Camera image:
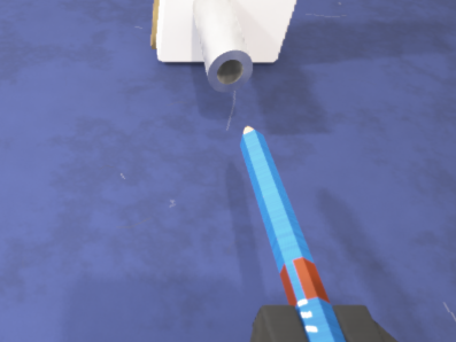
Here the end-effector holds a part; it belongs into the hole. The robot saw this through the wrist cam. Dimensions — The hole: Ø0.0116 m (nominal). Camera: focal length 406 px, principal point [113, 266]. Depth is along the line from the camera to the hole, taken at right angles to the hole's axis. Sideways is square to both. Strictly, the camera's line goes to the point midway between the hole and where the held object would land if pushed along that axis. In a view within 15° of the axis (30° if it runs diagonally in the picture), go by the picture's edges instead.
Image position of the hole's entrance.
[230, 72]
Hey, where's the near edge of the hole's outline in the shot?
[226, 60]
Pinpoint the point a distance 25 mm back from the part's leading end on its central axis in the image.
[258, 159]
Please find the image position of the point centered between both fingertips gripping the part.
[306, 315]
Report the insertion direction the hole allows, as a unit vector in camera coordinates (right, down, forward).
[0.01, -0.82, 0.58]
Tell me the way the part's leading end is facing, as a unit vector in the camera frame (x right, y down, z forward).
[0.06, -0.72, 0.70]
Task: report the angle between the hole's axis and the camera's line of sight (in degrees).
32
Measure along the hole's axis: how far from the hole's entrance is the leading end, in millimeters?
38.5 mm
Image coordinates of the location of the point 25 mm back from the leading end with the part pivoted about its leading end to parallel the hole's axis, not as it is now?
[258, 168]
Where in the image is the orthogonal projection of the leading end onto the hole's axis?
[244, 124]
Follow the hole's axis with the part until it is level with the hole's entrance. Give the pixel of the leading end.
[231, 74]
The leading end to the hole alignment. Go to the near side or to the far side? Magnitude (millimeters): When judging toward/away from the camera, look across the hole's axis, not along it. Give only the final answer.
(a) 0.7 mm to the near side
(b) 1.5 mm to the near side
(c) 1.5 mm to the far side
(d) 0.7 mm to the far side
b
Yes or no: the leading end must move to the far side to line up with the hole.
No
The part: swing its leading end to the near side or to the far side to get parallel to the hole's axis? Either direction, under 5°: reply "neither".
Near side
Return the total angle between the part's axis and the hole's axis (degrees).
9
